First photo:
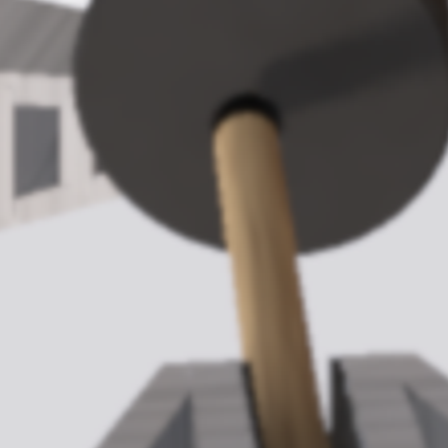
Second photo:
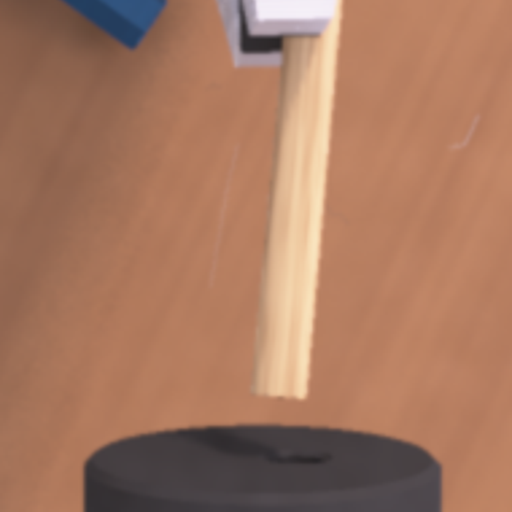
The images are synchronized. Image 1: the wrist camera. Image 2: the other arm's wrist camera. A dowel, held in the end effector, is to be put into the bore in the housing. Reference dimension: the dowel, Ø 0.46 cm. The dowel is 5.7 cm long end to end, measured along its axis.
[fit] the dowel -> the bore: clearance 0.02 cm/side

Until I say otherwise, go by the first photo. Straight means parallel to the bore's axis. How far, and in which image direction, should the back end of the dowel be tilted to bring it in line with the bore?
10° to the left
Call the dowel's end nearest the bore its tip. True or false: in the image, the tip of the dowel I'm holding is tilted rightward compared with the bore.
False
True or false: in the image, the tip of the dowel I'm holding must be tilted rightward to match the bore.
True
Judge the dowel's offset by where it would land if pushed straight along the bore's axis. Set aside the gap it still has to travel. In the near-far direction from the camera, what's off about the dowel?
It's too near the camera.
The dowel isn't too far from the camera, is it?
No, it isn't.
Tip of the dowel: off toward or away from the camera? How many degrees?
Toward, 6°
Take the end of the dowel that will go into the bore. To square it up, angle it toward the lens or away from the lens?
Away from the lens
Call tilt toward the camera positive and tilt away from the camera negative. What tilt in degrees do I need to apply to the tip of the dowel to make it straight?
-6°
